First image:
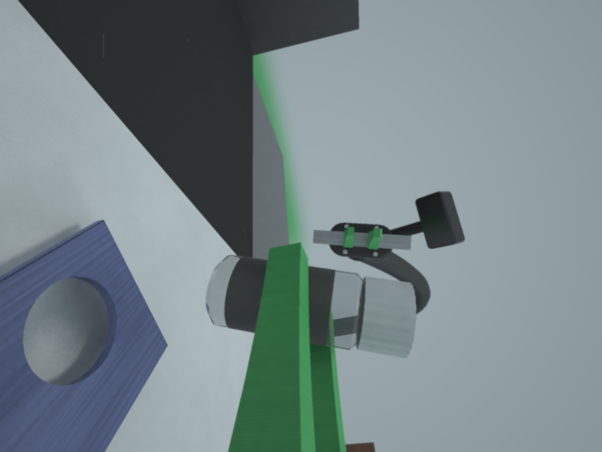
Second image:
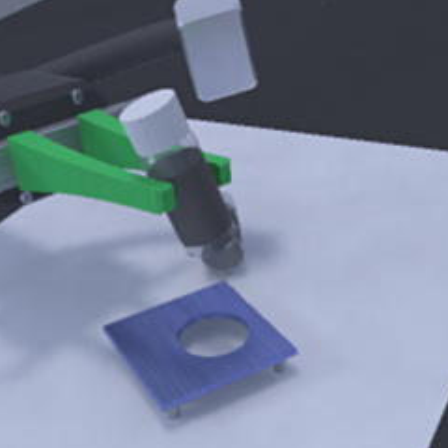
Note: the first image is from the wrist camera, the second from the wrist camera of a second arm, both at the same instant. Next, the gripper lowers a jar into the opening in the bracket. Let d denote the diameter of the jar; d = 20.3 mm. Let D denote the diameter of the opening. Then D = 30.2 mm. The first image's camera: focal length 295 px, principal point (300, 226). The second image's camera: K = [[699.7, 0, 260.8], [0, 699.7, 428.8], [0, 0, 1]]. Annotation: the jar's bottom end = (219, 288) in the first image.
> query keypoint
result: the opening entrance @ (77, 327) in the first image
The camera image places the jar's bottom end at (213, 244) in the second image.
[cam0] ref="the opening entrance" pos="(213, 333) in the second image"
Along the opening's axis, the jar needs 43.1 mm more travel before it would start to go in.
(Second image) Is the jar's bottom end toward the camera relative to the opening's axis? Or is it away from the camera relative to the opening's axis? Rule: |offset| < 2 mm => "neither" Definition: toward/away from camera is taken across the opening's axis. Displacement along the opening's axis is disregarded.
toward

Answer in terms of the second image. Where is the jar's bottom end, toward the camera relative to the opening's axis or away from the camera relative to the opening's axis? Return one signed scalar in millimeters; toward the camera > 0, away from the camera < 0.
4

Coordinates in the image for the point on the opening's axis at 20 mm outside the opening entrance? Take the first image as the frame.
(139, 318)

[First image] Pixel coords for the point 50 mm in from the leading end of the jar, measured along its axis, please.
(395, 317)

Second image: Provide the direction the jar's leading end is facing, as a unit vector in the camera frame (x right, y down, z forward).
[0.35, 0.66, 0.67]

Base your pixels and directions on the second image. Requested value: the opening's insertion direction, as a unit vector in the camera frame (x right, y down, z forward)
[0.07, 0.71, 0.70]

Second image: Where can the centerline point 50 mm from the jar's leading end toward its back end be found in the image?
(150, 113)

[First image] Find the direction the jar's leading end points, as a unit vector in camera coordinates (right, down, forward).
[-0.98, -0.12, 0.15]

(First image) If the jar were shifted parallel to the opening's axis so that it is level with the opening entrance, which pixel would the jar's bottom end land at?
(87, 308)

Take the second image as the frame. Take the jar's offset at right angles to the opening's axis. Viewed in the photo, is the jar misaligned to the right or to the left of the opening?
Right

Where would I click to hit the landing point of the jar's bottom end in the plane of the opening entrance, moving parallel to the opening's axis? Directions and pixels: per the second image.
(225, 338)

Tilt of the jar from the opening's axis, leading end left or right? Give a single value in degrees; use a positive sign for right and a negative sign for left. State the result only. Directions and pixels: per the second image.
17

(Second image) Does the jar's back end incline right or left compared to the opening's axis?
left
